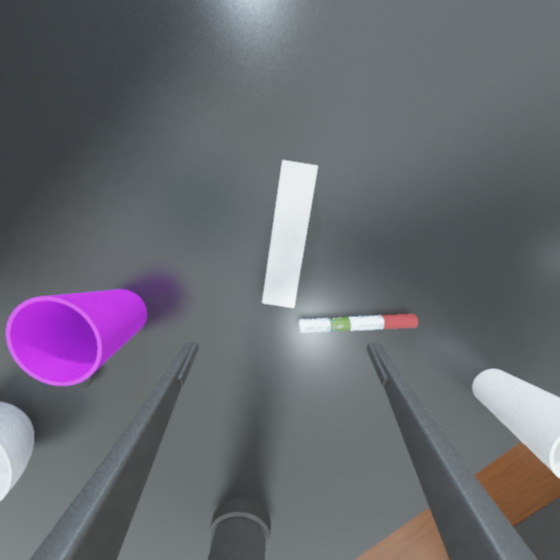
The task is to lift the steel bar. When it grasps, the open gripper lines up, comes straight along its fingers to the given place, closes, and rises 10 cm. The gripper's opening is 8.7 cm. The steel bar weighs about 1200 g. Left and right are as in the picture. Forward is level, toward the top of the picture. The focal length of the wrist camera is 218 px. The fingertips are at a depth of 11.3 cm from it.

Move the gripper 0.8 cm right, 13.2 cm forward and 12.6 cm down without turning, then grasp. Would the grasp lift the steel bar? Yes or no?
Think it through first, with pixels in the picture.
Open fingertips: (246, 159) and (335, 158)
Their height above the table: 3.5 cm
Way in: clear.
Between the pads: nothing. They close 0.6 cm short of it.
Answer: No
